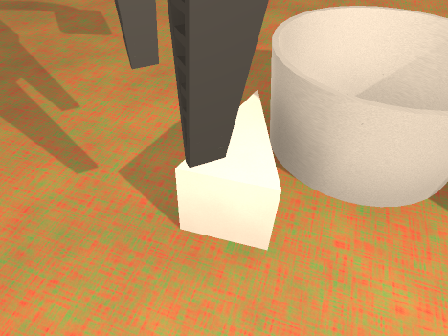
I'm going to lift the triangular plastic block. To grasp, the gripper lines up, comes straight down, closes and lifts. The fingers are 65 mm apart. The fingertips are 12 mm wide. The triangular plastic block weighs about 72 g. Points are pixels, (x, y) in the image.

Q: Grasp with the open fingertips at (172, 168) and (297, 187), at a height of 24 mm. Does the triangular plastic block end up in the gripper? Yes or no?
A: Yes
